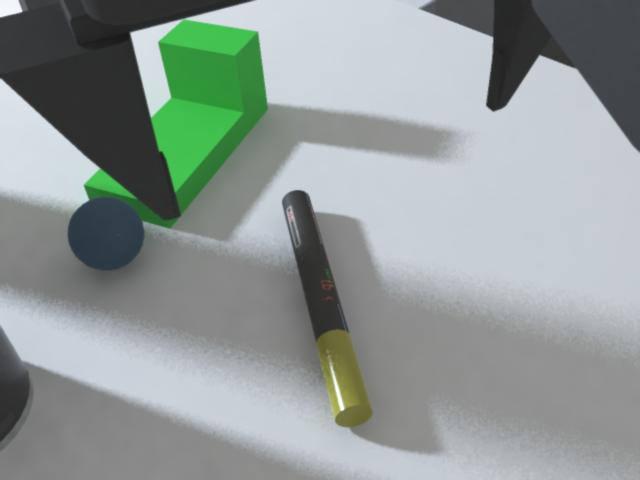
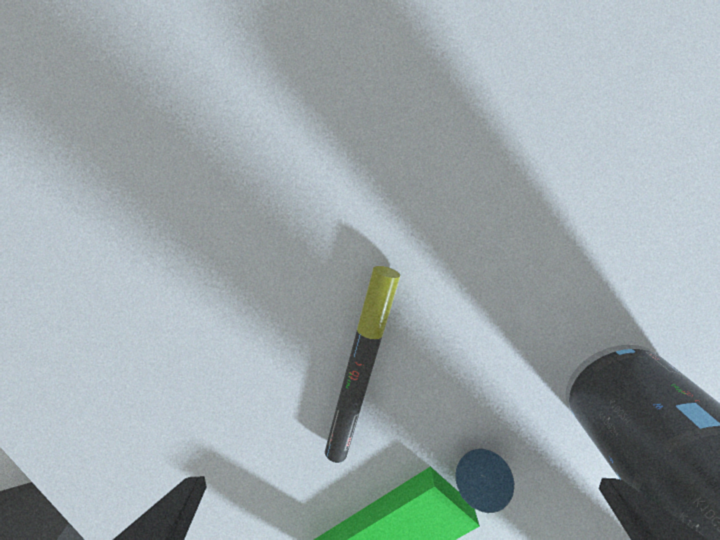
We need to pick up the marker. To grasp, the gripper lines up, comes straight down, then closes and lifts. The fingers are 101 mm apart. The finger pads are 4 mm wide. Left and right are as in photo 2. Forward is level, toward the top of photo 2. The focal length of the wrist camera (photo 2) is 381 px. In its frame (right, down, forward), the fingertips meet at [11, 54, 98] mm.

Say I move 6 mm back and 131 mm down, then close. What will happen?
It's held firmly, and lifts cleanly.

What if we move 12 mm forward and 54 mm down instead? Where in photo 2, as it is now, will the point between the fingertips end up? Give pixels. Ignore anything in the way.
[389, 333]

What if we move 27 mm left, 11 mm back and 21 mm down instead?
[309, 448]

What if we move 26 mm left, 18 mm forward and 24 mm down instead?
[308, 365]

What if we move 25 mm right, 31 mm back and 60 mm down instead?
[444, 412]

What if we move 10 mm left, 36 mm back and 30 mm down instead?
[362, 481]

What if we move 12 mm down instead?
[397, 443]

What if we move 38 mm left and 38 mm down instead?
[284, 384]

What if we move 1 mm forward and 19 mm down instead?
[396, 422]
